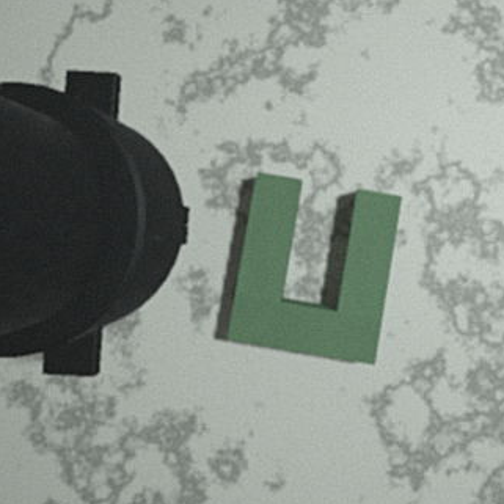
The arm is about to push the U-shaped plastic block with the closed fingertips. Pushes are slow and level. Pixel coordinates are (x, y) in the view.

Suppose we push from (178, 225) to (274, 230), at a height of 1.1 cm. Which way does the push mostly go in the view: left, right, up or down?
right

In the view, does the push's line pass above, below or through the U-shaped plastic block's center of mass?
Above it

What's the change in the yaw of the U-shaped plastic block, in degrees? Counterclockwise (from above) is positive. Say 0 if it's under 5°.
-8
